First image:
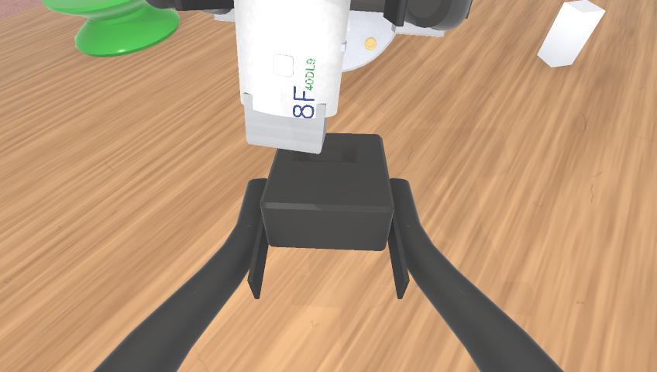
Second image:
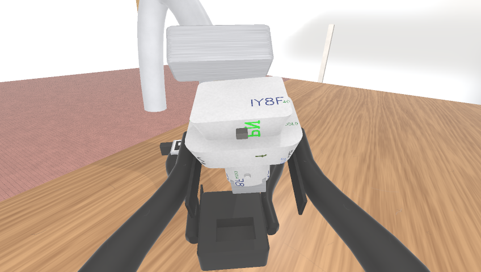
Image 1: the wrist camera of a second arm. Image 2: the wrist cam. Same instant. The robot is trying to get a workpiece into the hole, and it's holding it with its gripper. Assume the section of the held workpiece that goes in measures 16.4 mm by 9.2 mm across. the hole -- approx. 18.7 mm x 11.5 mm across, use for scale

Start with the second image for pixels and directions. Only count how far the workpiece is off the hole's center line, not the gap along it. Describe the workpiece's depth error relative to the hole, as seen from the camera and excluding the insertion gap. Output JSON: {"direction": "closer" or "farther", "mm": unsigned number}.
{"direction": "farther", "mm": 16.1}
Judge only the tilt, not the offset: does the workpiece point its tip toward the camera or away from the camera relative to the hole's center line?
Away
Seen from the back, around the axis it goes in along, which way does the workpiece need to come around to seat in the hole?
Counterclockwise
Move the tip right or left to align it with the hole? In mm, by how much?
Left, 6.4 mm
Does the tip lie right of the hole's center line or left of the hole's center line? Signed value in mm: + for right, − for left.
6.4
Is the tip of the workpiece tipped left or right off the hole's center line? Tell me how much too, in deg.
Right, 5°
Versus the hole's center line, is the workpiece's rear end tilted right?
No
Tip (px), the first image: (288, 140)
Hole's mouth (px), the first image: (325, 150)
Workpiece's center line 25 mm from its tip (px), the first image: (291, 15)
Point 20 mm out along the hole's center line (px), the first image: (325, 85)
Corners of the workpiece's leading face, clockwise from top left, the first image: (260, 128), (323, 137), (318, 154), (248, 144)
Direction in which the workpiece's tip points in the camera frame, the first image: [-0.10, 0.81, 0.57]
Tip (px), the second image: (249, 185)
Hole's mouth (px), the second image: (235, 228)
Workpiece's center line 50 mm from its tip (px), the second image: (240, 104)
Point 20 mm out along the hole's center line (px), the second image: (234, 203)
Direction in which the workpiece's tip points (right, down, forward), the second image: [0.09, 0.72, 0.69]
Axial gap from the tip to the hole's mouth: 13.0 mm
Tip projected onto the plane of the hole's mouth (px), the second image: (248, 200)
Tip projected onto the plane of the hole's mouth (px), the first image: (292, 183)
